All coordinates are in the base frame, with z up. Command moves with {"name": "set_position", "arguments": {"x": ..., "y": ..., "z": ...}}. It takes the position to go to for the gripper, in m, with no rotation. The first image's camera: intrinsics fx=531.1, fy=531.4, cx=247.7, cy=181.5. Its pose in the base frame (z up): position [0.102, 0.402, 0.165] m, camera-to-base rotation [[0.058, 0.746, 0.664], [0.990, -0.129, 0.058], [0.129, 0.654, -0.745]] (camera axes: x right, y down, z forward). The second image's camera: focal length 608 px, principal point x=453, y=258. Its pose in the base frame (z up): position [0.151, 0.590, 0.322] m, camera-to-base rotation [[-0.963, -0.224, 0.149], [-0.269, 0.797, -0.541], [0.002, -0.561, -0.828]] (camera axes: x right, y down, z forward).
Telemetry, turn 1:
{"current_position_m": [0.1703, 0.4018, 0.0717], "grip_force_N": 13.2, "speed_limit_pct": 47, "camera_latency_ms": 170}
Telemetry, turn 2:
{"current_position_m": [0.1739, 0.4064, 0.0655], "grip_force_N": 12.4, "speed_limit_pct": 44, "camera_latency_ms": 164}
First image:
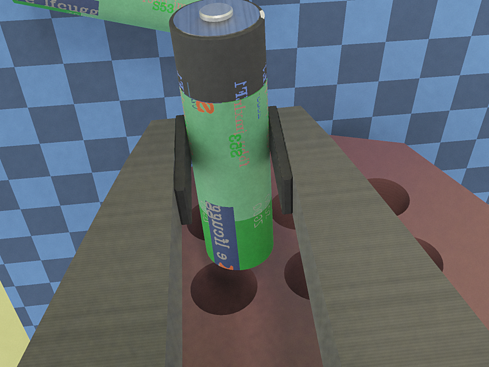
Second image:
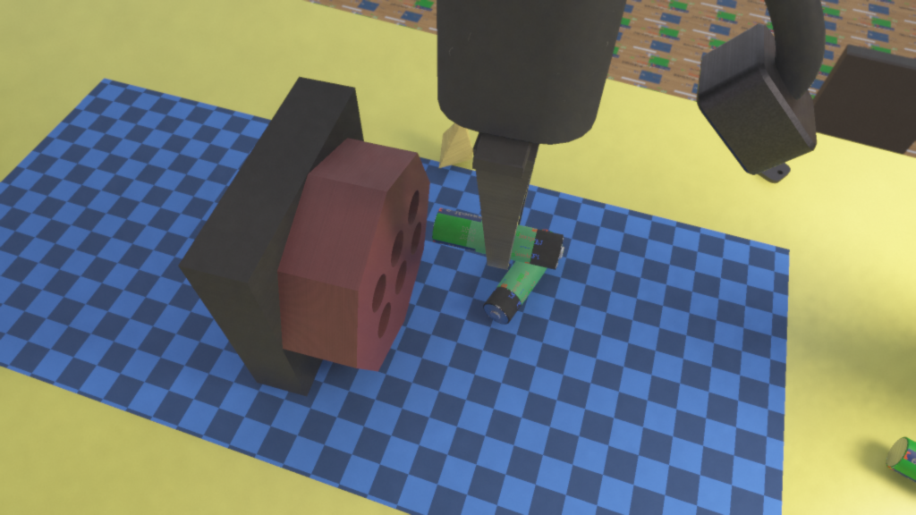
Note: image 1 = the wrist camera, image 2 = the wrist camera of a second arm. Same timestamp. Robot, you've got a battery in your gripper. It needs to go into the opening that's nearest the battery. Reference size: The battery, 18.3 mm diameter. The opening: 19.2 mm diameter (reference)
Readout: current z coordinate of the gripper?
0.0655 m
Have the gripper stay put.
{"name": "set_position", "arguments": {"x": 0.1739, "y": 0.4064, "z": 0.0655}}
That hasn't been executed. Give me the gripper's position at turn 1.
[0.1703, 0.4018, 0.0717]
